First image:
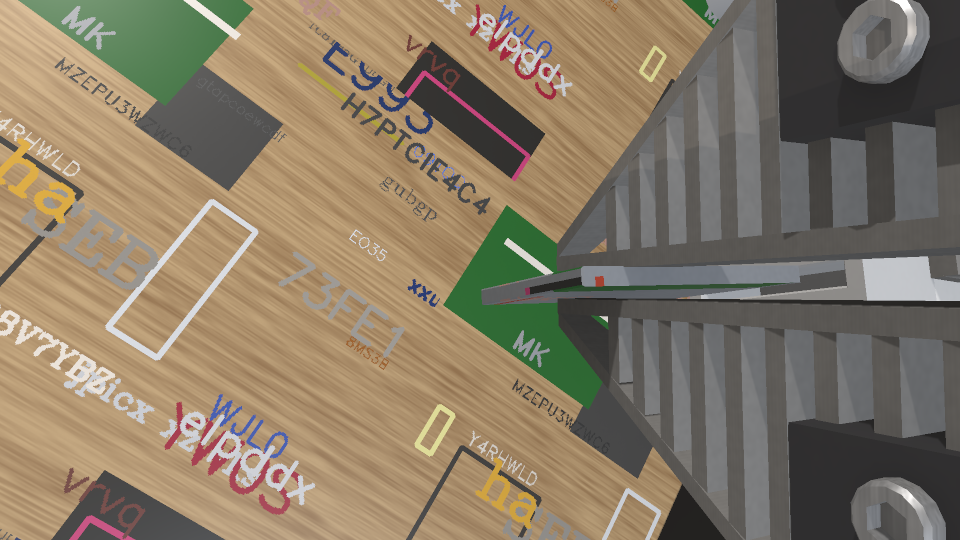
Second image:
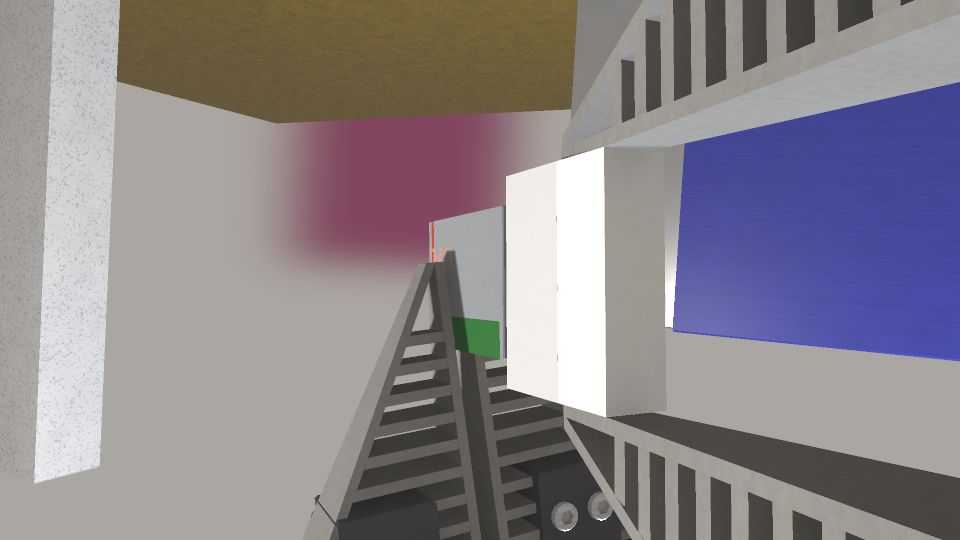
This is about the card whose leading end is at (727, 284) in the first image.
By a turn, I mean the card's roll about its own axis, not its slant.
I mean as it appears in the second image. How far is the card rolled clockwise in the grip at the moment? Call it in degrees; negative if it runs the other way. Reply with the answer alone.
5
